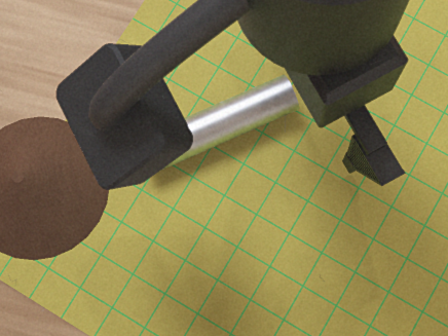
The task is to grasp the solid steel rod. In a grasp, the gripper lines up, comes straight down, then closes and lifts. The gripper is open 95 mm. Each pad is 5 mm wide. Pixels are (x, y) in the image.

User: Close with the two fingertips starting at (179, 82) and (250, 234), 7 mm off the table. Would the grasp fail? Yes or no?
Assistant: No
